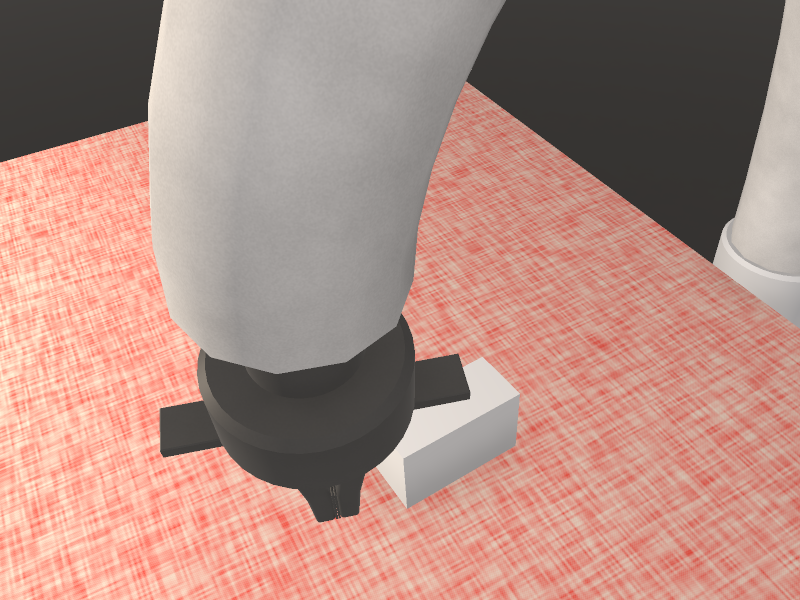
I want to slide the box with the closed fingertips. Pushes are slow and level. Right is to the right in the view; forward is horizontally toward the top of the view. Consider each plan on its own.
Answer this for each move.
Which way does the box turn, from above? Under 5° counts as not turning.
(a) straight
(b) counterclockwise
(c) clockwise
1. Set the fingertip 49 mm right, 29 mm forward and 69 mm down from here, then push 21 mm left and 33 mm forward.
c
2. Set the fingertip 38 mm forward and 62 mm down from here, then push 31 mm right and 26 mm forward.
a
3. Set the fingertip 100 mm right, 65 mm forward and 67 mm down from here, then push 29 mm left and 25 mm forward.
b
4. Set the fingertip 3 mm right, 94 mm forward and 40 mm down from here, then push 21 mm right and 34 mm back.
b
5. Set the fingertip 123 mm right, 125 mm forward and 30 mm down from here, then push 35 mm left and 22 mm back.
a
